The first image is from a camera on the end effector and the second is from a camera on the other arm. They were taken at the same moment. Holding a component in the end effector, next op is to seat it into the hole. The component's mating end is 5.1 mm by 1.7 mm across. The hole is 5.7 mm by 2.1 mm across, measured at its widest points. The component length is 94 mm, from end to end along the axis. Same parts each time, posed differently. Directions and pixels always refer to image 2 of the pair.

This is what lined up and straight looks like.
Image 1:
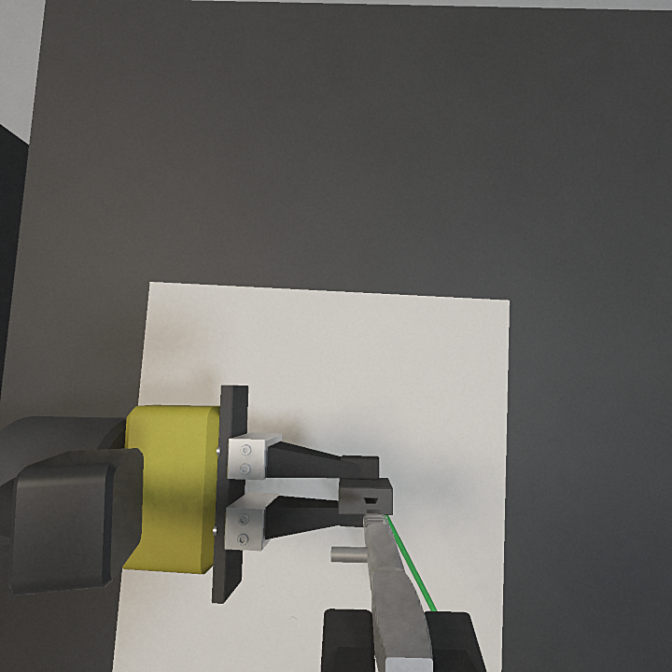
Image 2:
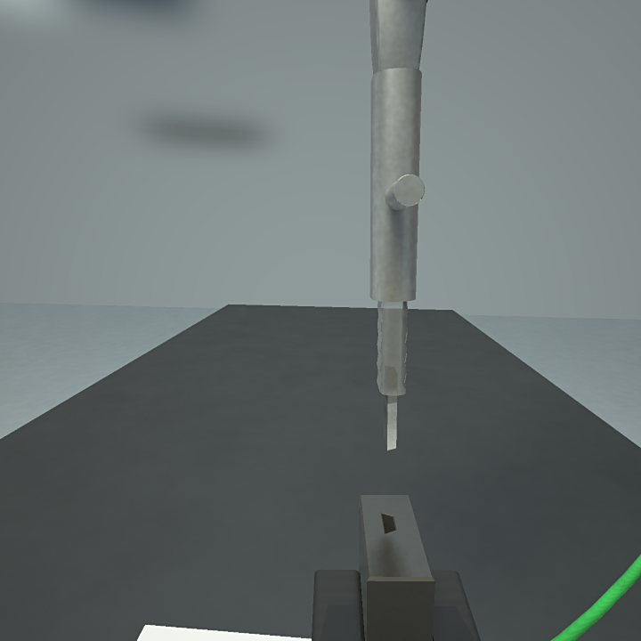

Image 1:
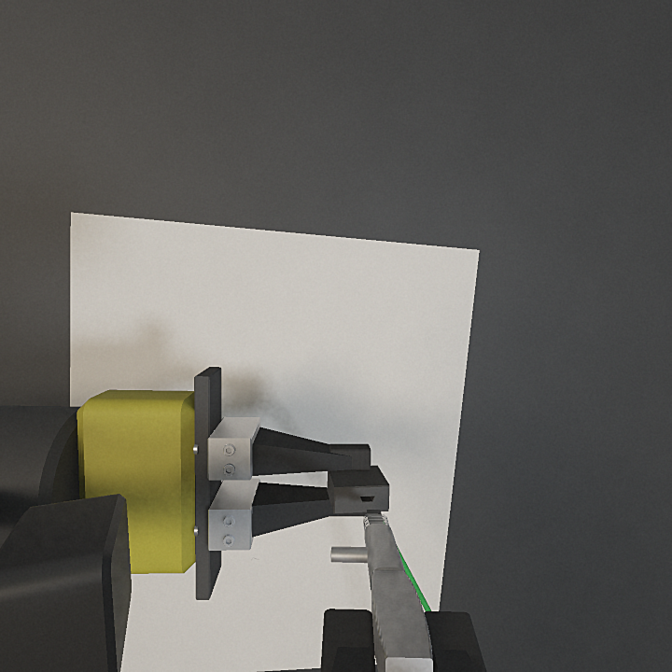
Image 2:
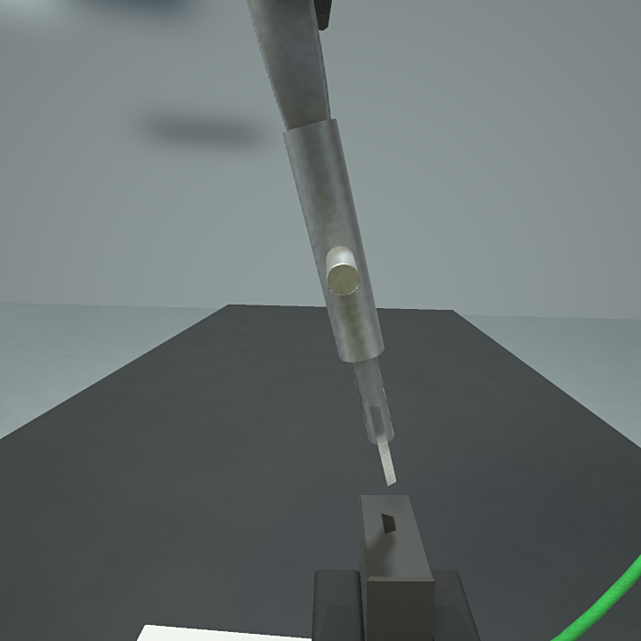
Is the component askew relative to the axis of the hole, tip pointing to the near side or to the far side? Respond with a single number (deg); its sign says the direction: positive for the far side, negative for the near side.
12

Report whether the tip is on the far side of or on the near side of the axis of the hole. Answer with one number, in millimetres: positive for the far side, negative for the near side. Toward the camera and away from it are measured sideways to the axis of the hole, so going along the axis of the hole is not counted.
0.0
